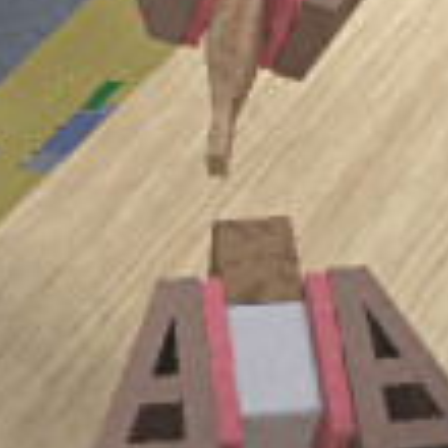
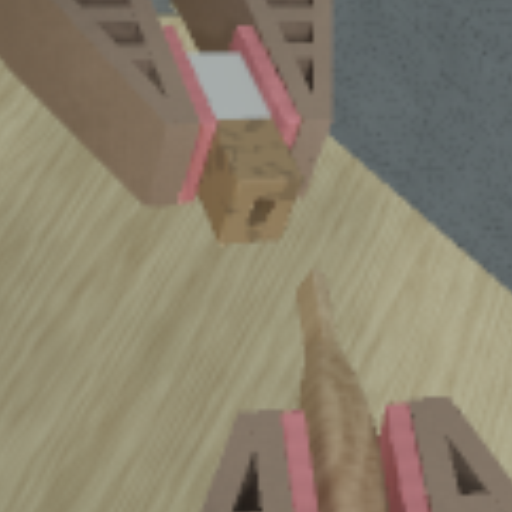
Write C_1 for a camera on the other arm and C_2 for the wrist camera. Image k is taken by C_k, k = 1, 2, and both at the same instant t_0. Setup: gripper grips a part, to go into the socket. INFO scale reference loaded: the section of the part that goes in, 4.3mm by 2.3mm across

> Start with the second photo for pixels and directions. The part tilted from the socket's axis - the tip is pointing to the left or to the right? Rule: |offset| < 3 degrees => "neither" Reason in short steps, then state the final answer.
Tip at [311, 281]
20 mm back along its center line: [335, 430]
If it were straight, that would be at [377, 420]
The difference has a component of 42.7 px to the left
At about 9.57 px/mm, that's 42.7 / 9.57 = 4.5 mm
Its tail end leans asin(4.5 / 20) = 13° that way, so its tip points to the right
Final answer: right
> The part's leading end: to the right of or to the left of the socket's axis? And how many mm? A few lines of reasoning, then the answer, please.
Tip at [311, 281], socket at [261, 213]
Gap along the axis ≈ 11.1 mm
Pushed straight in, it lands at [279, 212]
Its miss has a component of 17.0 px to the right
Scale that way ≈ 8.43 px/mm
Offset = 17.0 / 8.43 = 2.0 mm
Final answer: right, 2.0 mm
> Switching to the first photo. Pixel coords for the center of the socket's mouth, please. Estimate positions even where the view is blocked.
[248, 243]
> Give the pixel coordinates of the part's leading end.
[216, 166]
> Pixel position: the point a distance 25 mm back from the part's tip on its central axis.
[236, 24]
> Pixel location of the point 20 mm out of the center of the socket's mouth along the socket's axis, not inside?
[227, 107]
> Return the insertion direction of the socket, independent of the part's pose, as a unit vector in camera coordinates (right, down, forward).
[0.07, 0.70, -0.71]
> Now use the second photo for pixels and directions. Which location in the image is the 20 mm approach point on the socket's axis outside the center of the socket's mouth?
[320, 343]
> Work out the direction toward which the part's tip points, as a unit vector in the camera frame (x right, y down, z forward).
[-0.08, -0.69, 0.72]
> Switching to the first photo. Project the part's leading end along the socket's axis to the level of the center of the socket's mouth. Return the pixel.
[227, 245]
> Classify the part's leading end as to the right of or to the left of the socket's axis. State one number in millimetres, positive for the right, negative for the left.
-2.3
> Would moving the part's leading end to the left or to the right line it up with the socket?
right
